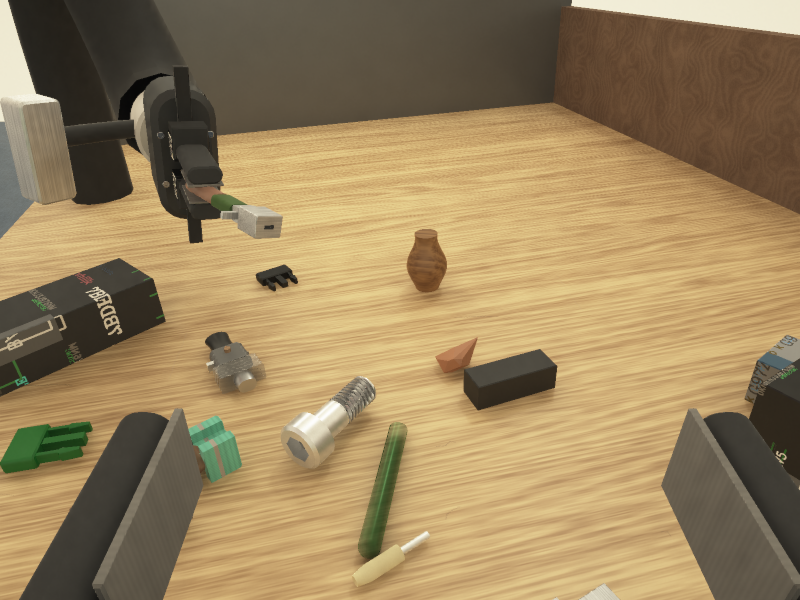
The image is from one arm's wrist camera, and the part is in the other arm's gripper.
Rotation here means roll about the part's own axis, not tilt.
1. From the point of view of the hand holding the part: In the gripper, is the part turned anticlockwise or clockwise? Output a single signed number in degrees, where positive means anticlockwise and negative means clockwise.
10
